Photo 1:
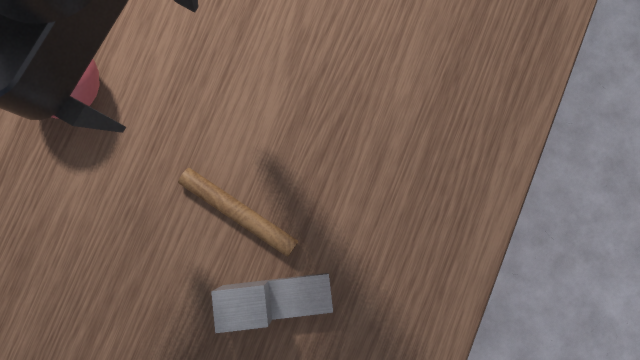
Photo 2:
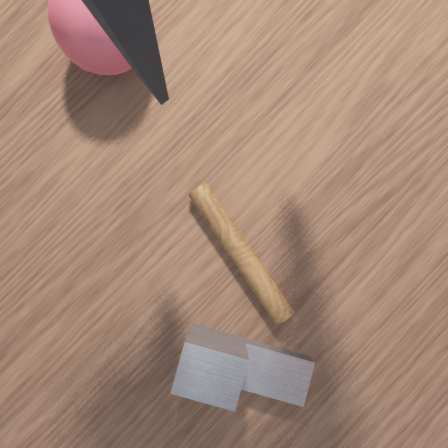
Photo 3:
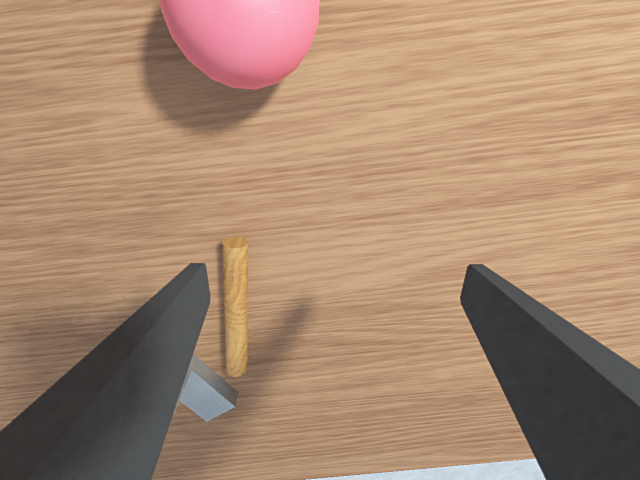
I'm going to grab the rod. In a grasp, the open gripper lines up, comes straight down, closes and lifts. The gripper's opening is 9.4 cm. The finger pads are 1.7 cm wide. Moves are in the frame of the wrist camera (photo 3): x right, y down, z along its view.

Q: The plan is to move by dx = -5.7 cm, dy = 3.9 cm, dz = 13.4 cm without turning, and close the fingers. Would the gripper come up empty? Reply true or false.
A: false
